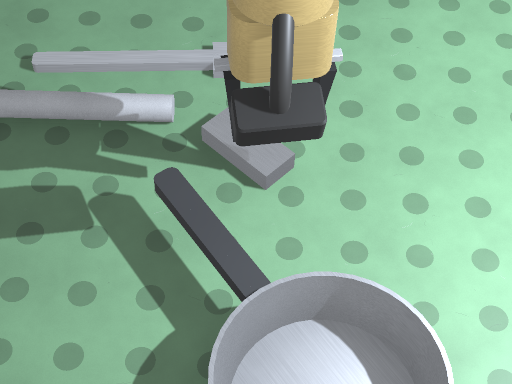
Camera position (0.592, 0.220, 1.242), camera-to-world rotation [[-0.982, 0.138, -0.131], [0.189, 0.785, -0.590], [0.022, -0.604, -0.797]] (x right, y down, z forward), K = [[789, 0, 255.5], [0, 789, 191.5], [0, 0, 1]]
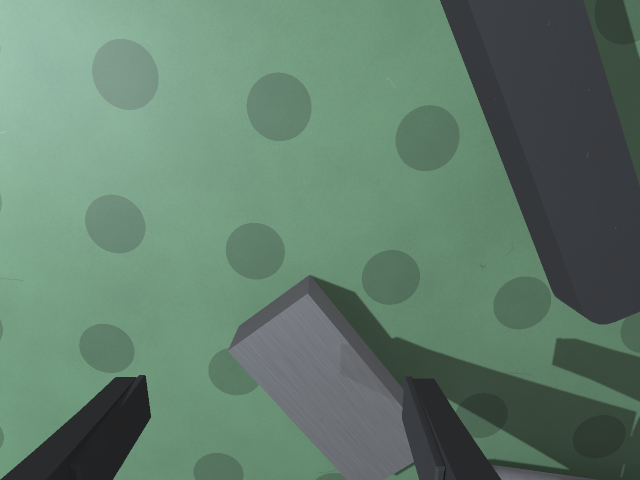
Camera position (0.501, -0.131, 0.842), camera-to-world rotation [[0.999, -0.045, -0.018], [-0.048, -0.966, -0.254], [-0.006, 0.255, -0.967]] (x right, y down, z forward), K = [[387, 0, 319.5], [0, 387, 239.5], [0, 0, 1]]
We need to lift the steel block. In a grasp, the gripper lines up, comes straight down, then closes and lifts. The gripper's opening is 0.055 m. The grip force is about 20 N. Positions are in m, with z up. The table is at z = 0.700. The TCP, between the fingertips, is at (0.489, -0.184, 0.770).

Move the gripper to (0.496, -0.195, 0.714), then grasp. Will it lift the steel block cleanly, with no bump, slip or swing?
No.

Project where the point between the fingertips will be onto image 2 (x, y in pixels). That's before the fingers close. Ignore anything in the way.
(316, 322)
